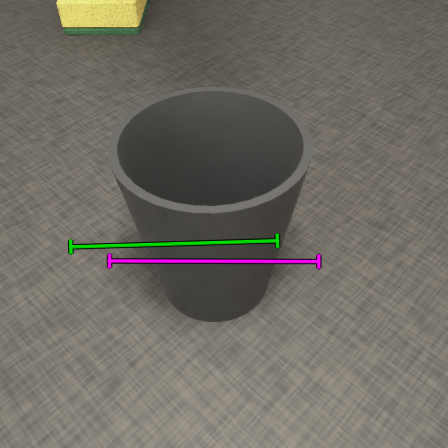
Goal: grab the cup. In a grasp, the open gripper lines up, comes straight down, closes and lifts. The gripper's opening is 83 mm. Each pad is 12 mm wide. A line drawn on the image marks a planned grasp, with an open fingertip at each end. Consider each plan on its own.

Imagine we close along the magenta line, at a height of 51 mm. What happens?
It slips out as the fingers close.

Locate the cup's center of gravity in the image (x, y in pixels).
(213, 222)

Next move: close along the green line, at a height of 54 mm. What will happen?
A finger hits the cup on the way in.
